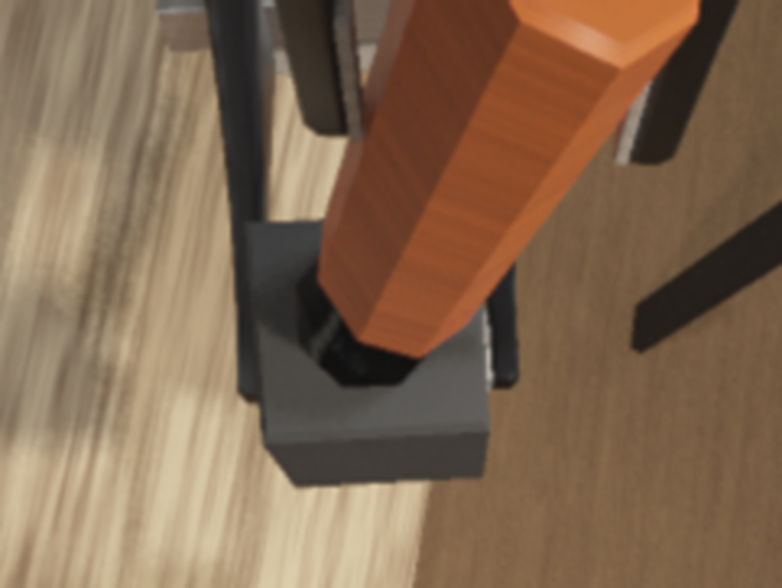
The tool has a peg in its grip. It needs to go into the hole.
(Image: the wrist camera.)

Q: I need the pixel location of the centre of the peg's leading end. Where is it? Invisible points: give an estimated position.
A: [395, 275]
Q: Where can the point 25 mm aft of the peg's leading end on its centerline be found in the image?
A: [439, 189]
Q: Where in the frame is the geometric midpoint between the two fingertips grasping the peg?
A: [489, 138]
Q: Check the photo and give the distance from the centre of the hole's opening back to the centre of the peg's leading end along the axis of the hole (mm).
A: 13
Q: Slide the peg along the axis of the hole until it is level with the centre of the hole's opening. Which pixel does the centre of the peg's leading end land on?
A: [400, 310]
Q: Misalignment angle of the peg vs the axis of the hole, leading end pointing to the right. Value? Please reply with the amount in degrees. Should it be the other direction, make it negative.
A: -20
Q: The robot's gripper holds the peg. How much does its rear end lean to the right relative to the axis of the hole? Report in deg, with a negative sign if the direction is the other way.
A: 20
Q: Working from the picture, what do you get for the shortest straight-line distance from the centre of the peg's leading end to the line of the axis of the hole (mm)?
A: 7
